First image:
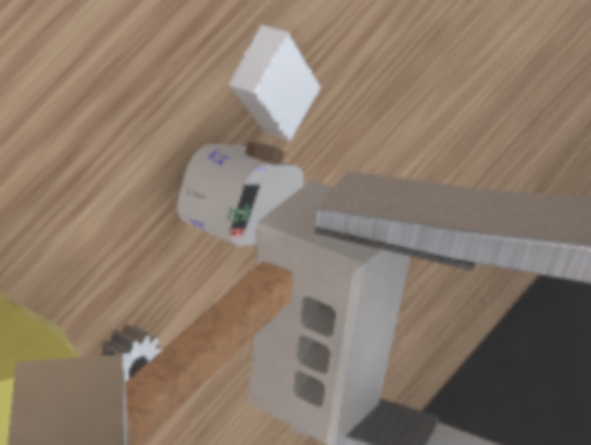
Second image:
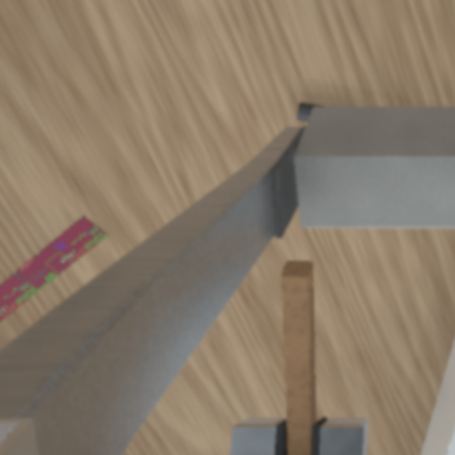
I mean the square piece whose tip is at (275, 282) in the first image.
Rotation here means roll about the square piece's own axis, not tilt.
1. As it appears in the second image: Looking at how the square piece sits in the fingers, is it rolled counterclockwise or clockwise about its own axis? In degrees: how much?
0°
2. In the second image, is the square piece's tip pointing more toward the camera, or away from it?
toward
